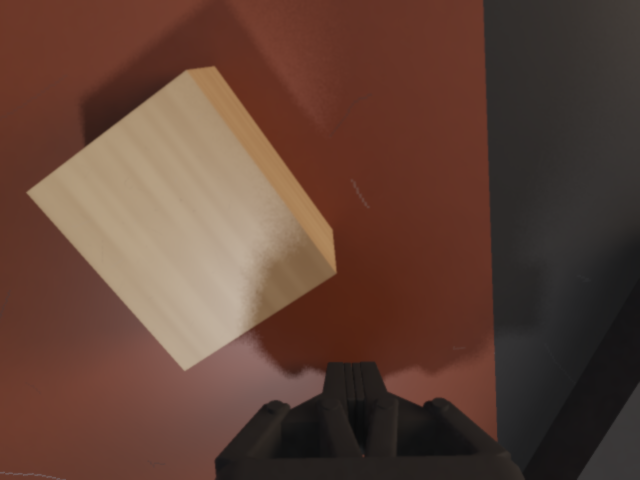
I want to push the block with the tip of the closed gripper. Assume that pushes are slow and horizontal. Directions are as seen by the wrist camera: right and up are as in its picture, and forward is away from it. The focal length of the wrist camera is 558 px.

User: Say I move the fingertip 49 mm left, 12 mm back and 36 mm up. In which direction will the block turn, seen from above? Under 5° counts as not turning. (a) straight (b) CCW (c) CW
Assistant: c

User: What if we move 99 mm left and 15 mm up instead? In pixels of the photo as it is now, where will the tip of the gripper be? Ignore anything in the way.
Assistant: (49, 342)
